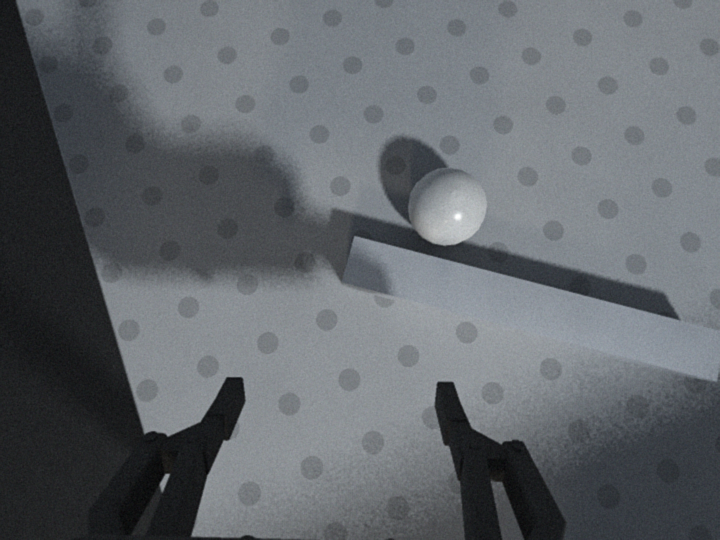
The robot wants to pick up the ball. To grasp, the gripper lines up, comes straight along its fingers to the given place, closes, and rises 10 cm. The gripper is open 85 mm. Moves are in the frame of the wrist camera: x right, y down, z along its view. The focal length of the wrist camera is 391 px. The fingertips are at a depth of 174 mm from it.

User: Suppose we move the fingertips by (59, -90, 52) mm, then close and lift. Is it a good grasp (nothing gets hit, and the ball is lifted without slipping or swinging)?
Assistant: Yes

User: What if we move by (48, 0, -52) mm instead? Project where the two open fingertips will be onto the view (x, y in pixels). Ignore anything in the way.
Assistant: (349, 439) and (621, 445)
